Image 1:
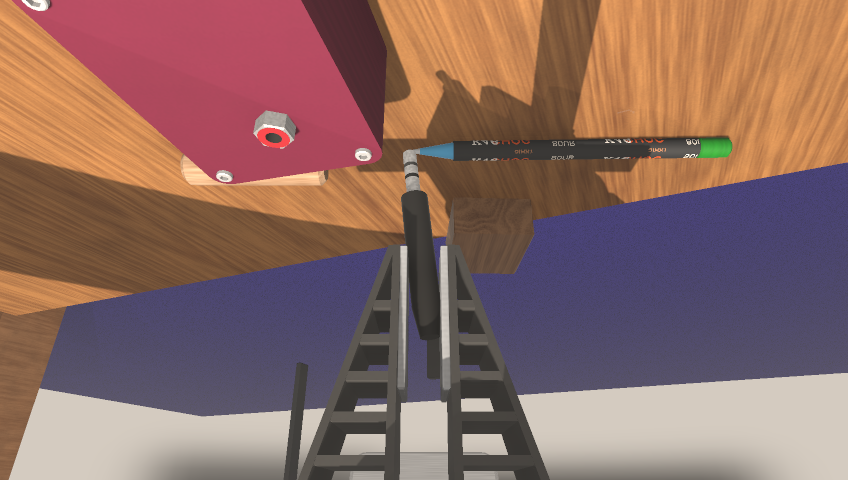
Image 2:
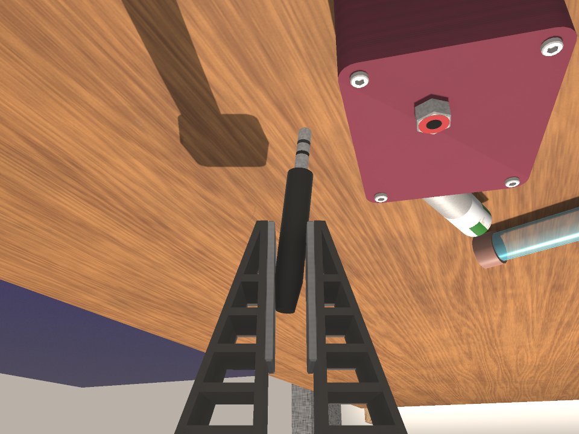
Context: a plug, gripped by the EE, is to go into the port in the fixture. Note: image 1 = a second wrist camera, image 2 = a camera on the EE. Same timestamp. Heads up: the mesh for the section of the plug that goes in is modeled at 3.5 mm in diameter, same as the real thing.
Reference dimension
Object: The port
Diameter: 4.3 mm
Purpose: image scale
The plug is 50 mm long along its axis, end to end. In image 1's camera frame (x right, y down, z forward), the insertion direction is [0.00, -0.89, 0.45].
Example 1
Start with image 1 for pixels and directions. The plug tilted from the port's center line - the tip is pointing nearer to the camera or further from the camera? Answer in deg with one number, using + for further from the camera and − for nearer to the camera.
1.4
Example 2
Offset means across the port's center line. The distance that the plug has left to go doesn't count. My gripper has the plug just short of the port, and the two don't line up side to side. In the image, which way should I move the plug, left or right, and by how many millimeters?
Left, 35 mm
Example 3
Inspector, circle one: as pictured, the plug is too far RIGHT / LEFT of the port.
Right
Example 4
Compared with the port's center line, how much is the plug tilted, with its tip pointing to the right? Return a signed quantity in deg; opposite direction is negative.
-5.8
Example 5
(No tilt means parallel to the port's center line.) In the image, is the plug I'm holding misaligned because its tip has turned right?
No
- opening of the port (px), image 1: [273, 137]
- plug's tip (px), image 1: [409, 152]
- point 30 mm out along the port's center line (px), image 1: [256, 239]
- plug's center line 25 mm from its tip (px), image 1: [418, 236]
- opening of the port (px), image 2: [433, 124]
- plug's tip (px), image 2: [305, 130]
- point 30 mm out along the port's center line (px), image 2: [449, 221]
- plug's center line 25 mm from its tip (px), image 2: [296, 212]
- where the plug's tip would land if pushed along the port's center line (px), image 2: [305, 120]
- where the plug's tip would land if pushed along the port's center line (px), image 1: [409, 142]
